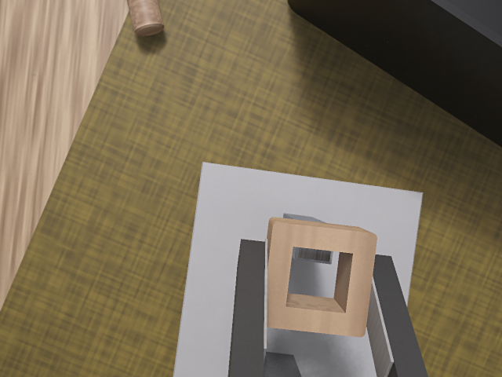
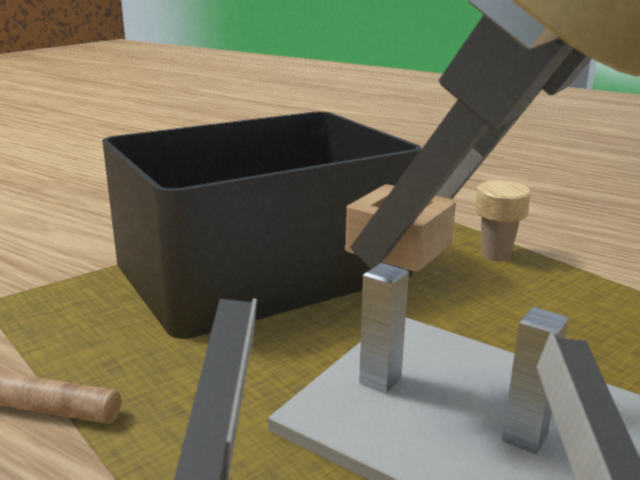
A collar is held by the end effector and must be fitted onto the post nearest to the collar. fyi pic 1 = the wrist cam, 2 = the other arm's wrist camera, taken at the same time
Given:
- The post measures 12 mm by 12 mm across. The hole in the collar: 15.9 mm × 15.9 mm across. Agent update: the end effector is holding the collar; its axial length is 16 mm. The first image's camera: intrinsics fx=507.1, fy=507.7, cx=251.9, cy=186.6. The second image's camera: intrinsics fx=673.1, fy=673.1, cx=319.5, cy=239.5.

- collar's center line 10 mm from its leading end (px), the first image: [315, 275]
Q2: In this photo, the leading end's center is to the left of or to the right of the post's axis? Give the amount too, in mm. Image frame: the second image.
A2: 4 mm right
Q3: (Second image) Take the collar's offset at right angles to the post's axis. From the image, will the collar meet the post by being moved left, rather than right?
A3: Yes
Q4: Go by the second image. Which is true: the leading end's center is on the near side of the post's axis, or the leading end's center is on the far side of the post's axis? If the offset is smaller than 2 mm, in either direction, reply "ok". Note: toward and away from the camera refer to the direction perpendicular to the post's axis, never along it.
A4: near side
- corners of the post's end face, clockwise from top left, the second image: [366, 272], [381, 262], [405, 269], [391, 280]
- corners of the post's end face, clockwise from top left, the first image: [302, 225], [334, 229], [329, 261], [297, 257]
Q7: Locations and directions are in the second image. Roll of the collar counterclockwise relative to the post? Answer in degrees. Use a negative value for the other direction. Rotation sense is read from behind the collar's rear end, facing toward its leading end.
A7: 1
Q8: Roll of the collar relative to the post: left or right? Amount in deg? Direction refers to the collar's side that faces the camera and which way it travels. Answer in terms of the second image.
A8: 1 degree right
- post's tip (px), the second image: [386, 271]
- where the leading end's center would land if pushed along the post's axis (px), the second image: [397, 278]
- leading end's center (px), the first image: [310, 268]
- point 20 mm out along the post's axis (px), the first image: [328, 252]
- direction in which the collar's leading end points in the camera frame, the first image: [-0.04, -0.03, 1.00]
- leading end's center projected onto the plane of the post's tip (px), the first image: [303, 261]
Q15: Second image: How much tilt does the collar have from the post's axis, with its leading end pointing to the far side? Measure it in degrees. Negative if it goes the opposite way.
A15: 1
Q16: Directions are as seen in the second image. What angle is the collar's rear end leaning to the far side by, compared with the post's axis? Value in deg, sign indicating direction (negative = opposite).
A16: -1
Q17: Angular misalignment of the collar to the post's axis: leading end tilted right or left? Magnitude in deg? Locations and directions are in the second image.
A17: 1 degree left
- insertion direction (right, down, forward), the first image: [-0.05, -0.01, 1.00]
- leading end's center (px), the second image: [399, 247]
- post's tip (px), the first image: [316, 243]
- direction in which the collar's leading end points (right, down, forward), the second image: [-0.02, 0.91, 0.41]
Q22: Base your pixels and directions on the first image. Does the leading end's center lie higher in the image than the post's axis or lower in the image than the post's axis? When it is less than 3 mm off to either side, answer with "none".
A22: lower
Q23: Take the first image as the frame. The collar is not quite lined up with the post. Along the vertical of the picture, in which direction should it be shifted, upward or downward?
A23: Upward
